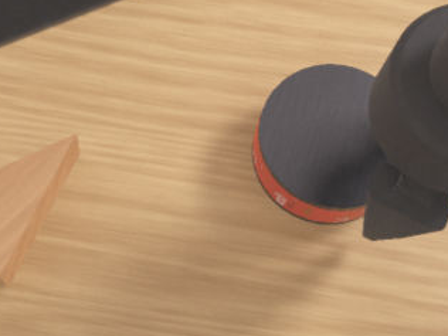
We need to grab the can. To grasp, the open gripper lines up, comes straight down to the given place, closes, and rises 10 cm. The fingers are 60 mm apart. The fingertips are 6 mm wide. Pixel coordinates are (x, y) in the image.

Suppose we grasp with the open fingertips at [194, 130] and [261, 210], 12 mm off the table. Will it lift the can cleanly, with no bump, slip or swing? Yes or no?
No
